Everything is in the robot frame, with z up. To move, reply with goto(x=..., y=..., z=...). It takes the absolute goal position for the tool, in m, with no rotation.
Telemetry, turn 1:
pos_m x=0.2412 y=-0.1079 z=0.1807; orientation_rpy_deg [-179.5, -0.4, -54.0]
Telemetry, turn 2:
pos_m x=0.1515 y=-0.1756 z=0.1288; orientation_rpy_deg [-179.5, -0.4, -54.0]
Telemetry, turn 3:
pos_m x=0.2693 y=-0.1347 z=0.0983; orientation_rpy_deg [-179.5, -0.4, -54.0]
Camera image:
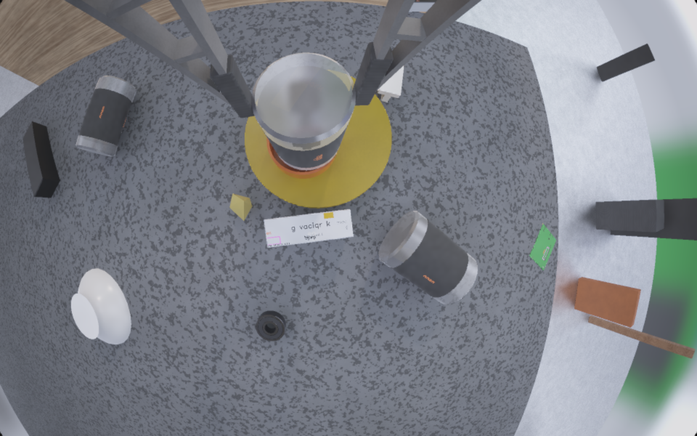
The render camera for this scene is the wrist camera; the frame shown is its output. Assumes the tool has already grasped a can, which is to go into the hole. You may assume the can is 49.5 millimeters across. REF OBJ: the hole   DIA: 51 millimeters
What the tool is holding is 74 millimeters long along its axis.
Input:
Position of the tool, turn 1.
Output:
x=0.2412 y=-0.1079 z=0.1807
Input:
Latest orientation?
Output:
[-179.5, -0.4, -54.0]
